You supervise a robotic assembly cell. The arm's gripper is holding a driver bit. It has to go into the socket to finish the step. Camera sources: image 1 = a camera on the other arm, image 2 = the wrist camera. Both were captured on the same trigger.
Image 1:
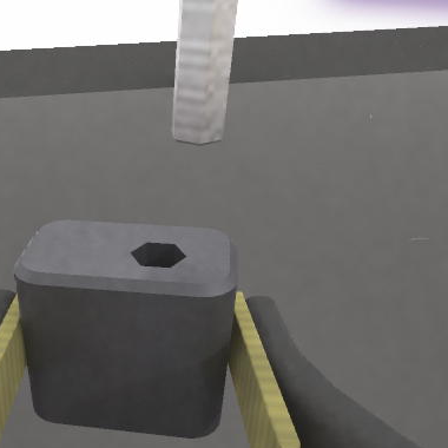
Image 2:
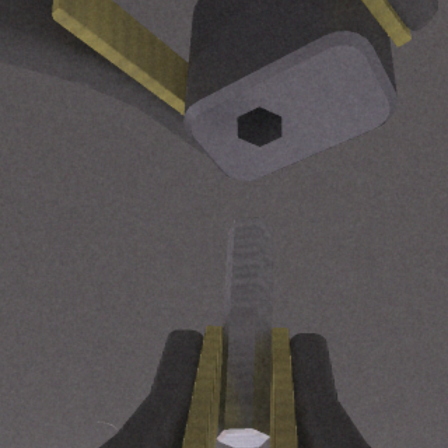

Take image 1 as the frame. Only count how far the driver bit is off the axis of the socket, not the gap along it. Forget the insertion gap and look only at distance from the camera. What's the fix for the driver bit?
Move it toward the camera.
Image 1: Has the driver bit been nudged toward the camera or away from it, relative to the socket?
Away from it
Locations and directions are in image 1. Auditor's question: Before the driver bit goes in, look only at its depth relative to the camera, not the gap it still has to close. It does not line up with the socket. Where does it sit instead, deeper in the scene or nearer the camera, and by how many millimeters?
Deeper in the scene, 4.2 mm
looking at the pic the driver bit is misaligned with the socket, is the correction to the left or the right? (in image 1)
to the left
